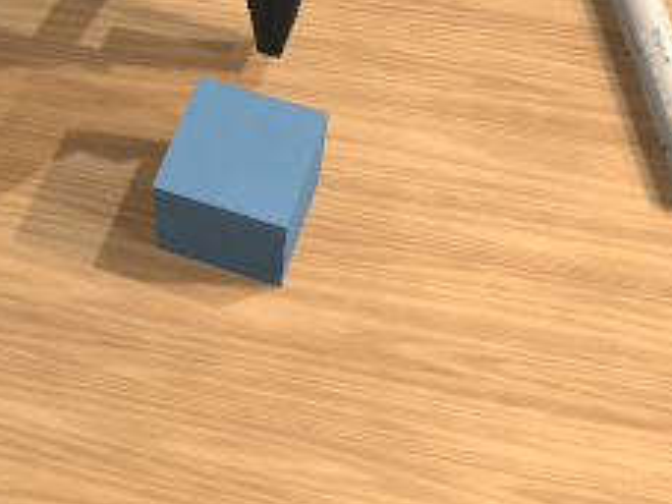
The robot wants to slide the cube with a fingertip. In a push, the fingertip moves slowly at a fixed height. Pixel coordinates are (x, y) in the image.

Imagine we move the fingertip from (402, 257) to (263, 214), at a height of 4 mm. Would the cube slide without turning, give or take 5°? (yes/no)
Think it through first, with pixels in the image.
In the image, it goes mostly left.
The center of mass is at (241, 183). Projected to the push's height, it's at (240, 207).
The push's line passes through the center of mass.
Pushing left, through the center of mass, slides it with almost no turn.
Answer: yes
